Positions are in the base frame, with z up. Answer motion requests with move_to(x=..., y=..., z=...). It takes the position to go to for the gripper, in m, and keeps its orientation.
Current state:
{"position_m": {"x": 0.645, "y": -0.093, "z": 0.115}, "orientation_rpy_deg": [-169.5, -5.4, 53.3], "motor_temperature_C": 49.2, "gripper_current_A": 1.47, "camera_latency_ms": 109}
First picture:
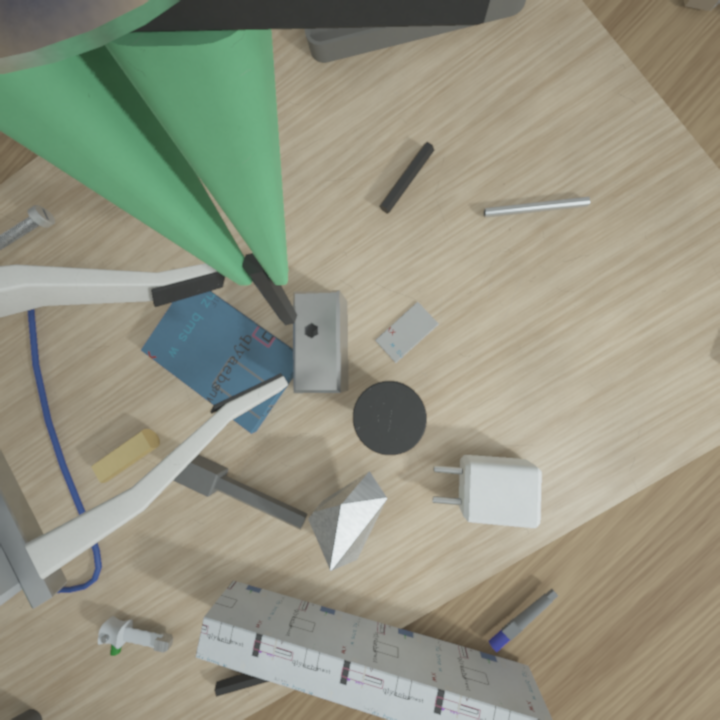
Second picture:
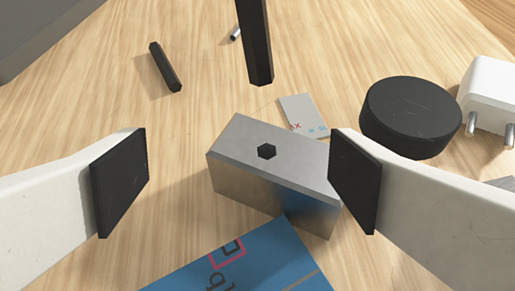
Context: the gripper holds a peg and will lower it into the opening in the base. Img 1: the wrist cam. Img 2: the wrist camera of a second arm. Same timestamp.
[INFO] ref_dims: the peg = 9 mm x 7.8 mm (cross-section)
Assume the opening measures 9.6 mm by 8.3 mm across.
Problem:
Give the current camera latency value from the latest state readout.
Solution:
109 ms
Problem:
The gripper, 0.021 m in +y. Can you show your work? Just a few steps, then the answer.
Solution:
Now at {"x": 0.645, "y": -0.093, "z": 0.115}
Move by {"x": 0.000, "y": 0.021, "z": 0.000}
x: 0.645 + 0.000 = 0.645
y: -0.093 + 0.021 = -0.072
z: 0.115 + 0.000 = 0.115
Final answer: move_to(x=0.645, y=-0.072, z=0.115)
